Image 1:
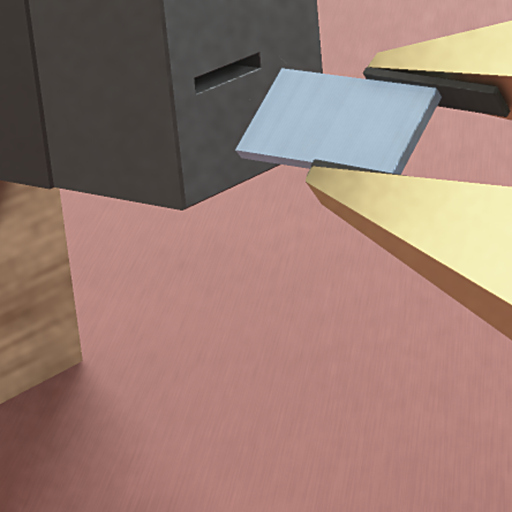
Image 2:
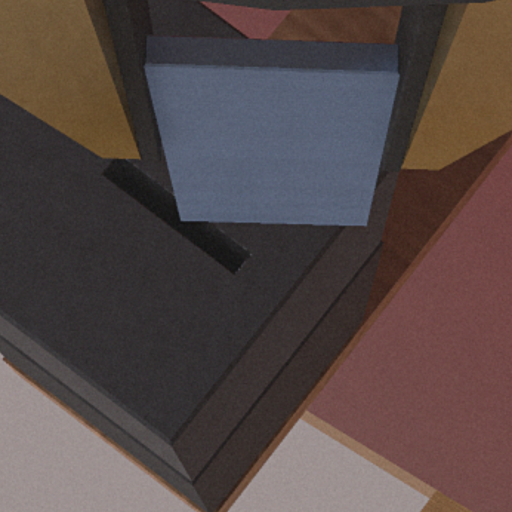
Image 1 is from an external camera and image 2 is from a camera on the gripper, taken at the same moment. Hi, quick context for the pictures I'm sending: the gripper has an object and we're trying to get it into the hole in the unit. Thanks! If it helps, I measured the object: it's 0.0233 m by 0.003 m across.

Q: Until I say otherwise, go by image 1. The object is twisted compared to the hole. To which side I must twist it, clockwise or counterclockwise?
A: Clockwise
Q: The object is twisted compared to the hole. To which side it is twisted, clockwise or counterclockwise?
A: Counterclockwise
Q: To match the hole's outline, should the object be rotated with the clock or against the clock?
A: with
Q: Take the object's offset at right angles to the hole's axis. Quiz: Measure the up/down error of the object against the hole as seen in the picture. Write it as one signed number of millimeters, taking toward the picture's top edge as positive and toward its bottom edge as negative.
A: -8.0 mm
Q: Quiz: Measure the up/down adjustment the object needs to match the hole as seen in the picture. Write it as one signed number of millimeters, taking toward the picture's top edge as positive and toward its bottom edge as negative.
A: +8.0 mm
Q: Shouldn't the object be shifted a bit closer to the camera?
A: No
